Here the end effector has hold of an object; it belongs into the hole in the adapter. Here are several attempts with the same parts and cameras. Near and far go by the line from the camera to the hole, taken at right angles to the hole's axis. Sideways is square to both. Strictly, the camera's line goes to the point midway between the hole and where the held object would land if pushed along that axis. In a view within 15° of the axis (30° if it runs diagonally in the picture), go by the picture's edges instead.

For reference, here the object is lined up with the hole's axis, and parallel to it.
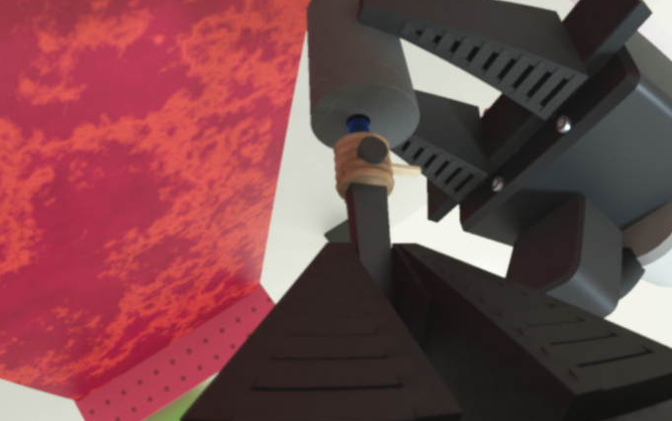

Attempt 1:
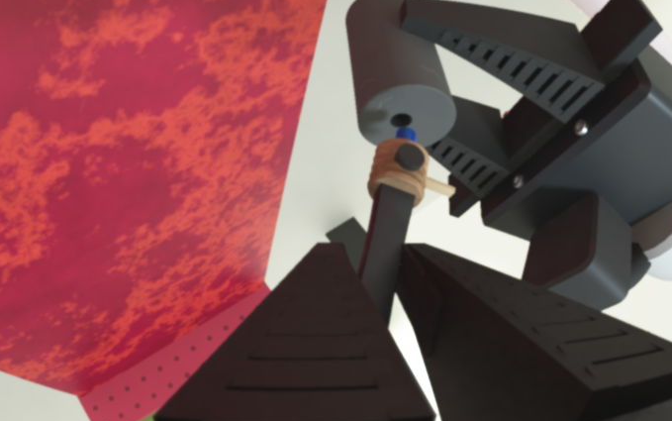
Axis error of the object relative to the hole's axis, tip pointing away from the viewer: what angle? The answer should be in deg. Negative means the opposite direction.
+7

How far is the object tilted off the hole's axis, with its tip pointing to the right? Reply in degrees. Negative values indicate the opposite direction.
+15

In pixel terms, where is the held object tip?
(406,133)

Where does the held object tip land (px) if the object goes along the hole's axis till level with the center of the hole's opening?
(401,110)

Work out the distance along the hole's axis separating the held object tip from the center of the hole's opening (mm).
8.2 mm

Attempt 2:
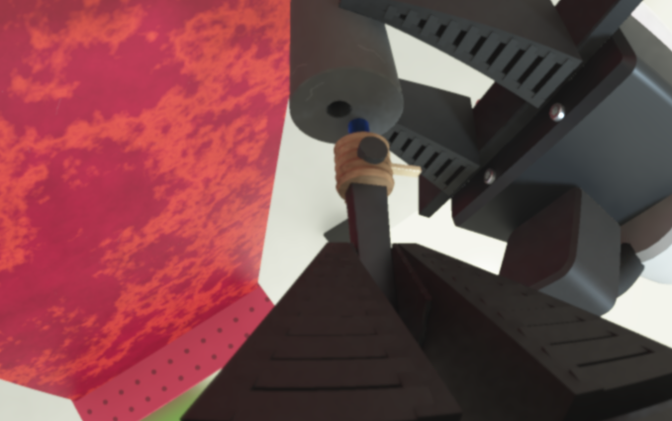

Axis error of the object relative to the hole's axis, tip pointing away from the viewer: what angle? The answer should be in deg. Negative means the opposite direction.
0

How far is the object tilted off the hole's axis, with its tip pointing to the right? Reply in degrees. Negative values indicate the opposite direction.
0

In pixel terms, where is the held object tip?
(358,124)

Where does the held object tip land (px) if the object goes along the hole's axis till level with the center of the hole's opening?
(358,122)

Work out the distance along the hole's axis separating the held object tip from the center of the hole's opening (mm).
0.6 mm

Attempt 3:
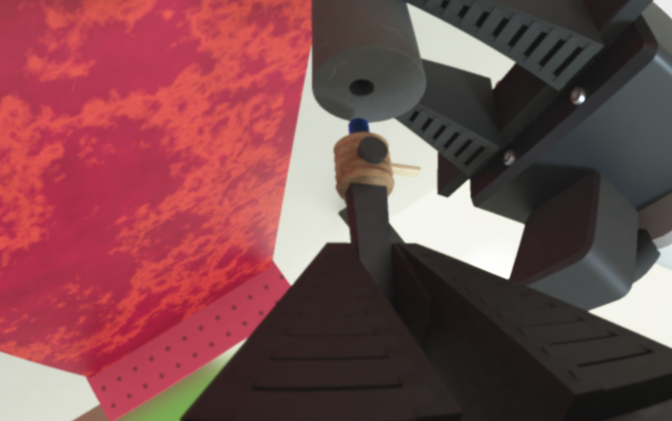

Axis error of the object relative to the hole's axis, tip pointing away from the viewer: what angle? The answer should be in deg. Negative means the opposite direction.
+3

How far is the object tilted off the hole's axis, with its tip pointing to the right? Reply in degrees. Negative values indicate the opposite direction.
-2

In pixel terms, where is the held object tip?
(358,124)

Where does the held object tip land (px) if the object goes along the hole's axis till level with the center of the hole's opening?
(357,109)

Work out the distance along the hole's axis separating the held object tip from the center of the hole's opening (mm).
4.9 mm

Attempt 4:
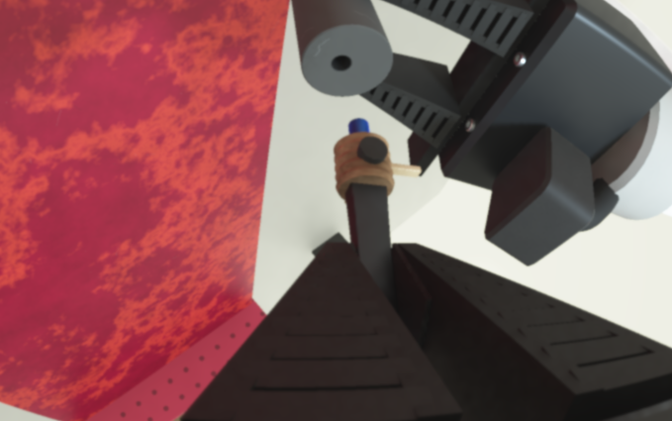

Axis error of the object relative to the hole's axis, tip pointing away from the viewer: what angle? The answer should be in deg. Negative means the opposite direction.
-2

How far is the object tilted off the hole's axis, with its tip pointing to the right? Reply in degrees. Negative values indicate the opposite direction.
+5

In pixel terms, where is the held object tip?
(358,124)

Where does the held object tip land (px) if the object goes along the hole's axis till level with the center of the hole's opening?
(342,59)

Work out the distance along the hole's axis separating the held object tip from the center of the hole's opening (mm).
26.9 mm

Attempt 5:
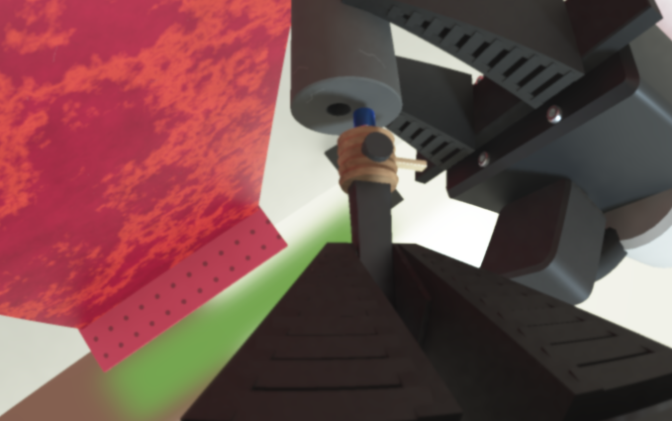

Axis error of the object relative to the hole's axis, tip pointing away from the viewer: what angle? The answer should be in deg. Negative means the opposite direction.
+4

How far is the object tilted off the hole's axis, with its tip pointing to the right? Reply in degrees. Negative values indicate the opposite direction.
0

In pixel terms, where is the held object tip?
(363,113)

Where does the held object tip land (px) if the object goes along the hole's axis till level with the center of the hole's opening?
(363,104)

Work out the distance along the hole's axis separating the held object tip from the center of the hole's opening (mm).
2.4 mm

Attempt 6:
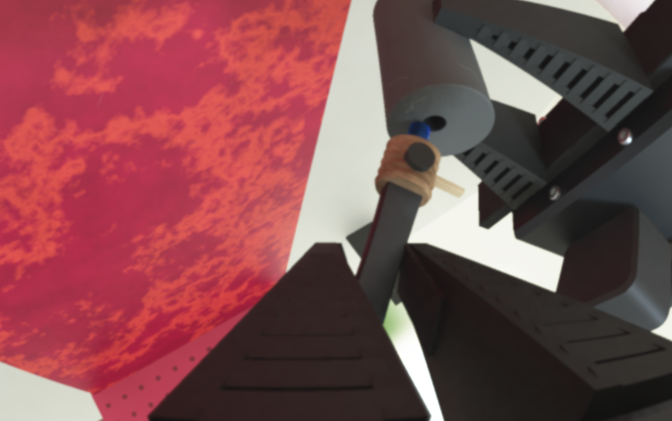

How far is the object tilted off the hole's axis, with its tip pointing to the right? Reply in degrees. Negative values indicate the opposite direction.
+19

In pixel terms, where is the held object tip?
(420,128)

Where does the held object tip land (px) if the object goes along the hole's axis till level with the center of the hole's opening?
(419,125)

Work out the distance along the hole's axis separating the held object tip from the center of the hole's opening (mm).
0.9 mm

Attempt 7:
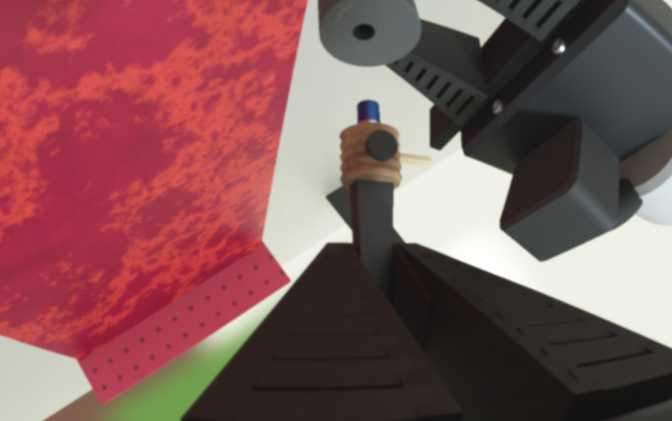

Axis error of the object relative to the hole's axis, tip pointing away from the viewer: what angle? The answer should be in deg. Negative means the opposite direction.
-9

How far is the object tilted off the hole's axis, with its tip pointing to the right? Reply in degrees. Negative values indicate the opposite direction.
+3

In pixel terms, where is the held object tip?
(368,105)

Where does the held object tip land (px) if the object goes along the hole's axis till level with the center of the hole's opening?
(358,31)

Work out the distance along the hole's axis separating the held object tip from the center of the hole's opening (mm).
25.8 mm
